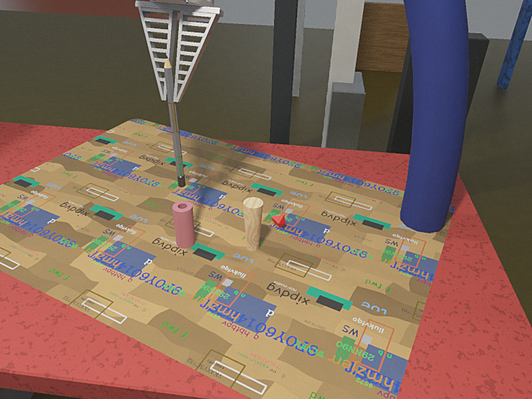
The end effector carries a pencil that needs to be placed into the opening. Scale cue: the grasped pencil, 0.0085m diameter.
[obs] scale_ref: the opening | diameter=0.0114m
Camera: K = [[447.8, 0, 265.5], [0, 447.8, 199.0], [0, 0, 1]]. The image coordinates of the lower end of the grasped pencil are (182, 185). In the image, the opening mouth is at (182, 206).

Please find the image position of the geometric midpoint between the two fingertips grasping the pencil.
(170, 101)

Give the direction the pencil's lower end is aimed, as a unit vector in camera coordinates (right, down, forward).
[0.00, 0.84, 0.55]

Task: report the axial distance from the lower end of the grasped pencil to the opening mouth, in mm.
31.0 mm

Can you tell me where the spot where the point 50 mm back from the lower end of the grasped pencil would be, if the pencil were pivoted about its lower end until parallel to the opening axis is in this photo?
(178, 147)

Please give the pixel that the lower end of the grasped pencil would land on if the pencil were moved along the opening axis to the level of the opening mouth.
(183, 208)

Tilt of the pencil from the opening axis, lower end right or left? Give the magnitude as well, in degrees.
right, 1°

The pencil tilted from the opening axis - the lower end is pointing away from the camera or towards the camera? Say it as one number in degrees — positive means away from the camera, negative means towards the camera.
-1
